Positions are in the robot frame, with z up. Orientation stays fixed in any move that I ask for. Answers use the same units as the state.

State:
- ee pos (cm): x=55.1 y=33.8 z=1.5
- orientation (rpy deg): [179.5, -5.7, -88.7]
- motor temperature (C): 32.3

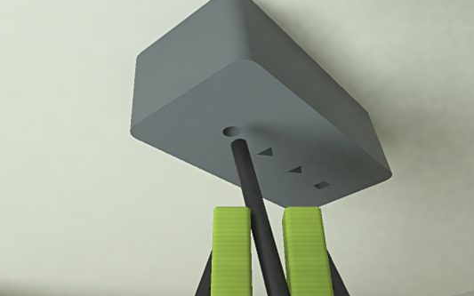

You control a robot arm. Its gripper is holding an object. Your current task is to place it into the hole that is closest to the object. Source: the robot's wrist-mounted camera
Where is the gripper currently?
x=55.1 y=33.8 z=1.5
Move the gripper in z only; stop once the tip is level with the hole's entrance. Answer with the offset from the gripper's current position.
x=0.0 y=0.0 z=-0.7
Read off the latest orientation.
[179.5, -5.7, -88.7]
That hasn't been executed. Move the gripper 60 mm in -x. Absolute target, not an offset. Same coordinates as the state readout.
x=49.1 y=33.8 z=1.5
